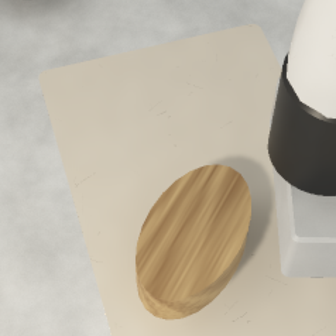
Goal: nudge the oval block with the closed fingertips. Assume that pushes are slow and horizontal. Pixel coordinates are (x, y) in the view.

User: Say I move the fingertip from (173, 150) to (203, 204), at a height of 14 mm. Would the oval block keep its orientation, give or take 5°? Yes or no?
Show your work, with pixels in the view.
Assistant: In the view, it goes mostly down.
The center of mass is at (193, 240).
The push's line passes right of the center of mass.
Pushing down, right of the center of mass, turns it clockwise.
Answer: No
